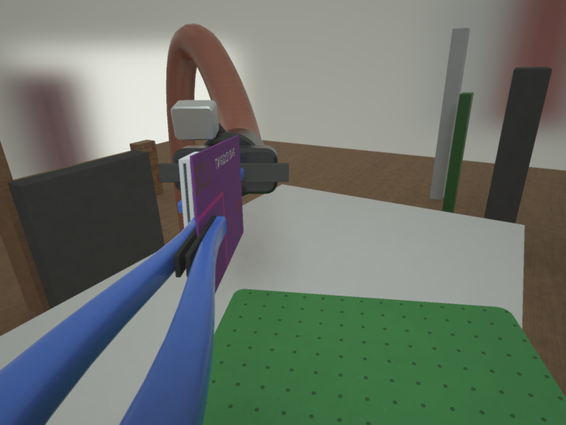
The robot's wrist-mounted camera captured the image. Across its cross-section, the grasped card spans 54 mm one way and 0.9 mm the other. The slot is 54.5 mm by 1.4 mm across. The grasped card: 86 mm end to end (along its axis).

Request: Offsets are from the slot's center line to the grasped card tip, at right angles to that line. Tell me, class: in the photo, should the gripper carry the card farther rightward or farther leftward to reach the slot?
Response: It should carry it farther leftward.
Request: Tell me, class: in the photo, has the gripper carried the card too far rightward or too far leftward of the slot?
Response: It has carried it too far rightward.
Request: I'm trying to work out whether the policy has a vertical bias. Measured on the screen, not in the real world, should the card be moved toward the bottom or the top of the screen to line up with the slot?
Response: Bottom
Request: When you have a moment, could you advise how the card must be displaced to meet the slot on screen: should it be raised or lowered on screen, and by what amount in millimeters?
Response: Lowered, 16.0 mm
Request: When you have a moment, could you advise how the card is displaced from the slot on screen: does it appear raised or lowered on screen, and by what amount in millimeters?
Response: Raised, 16.0 mm
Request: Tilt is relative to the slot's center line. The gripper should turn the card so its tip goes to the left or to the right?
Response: So the tip goes to the left.
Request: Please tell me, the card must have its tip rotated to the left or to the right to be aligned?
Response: To the left.
